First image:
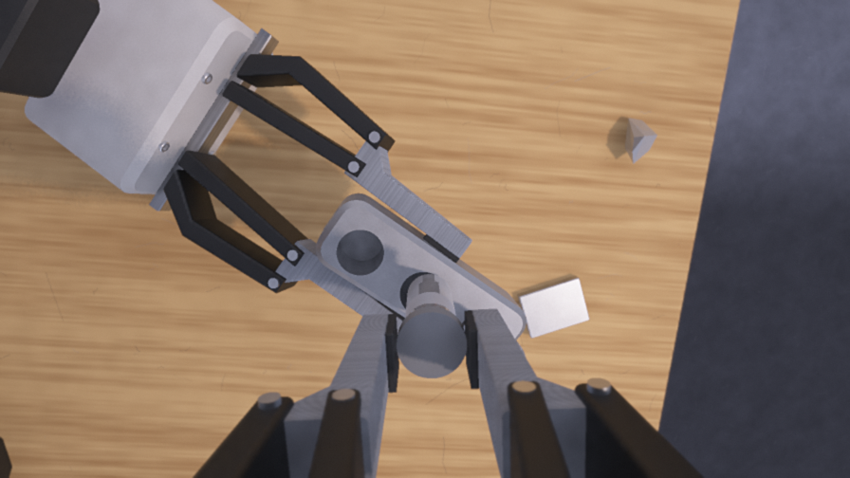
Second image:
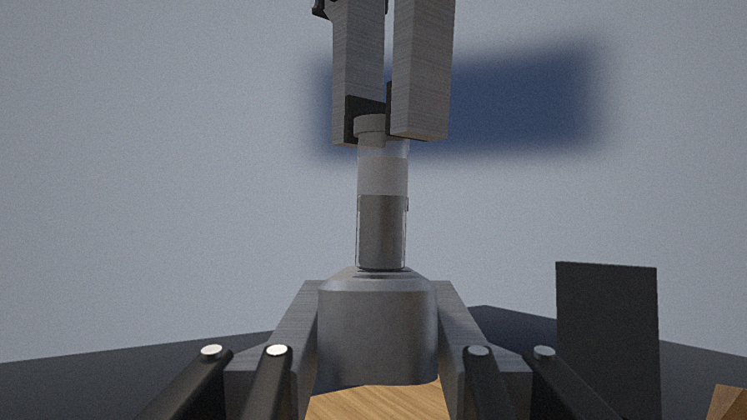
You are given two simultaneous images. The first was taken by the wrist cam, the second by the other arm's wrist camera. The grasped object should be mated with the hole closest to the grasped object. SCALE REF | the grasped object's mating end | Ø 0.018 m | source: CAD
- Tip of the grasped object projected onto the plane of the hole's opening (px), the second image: (379, 270)
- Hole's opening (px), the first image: (422, 294)
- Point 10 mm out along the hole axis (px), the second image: (384, 242)
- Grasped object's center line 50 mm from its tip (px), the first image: (431, 342)
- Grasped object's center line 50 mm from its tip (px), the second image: (384, 127)
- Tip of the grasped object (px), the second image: (379, 268)
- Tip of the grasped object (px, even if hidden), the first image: (429, 294)
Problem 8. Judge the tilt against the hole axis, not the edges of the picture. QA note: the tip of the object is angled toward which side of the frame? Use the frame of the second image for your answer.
Left
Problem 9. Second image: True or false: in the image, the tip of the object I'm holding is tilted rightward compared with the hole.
False
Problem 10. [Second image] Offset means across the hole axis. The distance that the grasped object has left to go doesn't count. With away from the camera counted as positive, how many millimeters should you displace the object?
-2 mm
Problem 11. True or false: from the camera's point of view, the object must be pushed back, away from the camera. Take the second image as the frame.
False
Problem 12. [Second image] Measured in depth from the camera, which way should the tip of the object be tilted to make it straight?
Toward the camera
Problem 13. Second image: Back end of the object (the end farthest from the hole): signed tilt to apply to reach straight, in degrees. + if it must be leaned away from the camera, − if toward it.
5°
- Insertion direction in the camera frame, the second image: [0.00, 1.00, -0.09]
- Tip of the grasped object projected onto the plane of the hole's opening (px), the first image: (429, 293)
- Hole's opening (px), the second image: (384, 271)
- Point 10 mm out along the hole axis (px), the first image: (424, 302)
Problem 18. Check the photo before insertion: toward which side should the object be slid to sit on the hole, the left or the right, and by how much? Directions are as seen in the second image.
The right, 2 mm
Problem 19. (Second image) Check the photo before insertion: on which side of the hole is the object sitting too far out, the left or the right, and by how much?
The left, 2 mm
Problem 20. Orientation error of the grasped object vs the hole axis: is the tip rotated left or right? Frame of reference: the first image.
Right
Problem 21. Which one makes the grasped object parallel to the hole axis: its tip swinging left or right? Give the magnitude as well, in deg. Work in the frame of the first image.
Left, 5°
